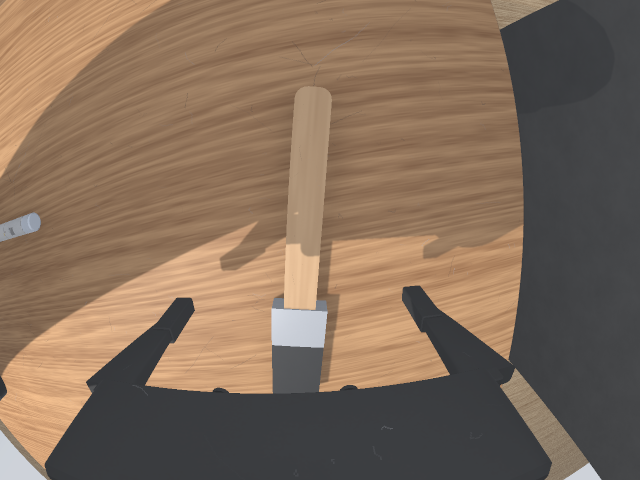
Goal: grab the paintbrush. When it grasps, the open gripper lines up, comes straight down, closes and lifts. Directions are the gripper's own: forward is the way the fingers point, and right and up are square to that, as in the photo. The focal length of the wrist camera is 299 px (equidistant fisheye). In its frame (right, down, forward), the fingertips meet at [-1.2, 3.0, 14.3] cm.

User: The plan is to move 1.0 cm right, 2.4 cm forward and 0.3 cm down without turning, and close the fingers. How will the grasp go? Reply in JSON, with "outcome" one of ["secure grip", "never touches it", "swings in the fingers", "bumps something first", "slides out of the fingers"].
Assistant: {"outcome": "secure grip"}

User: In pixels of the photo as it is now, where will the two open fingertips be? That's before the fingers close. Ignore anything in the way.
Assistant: [224, 288] and [405, 277]
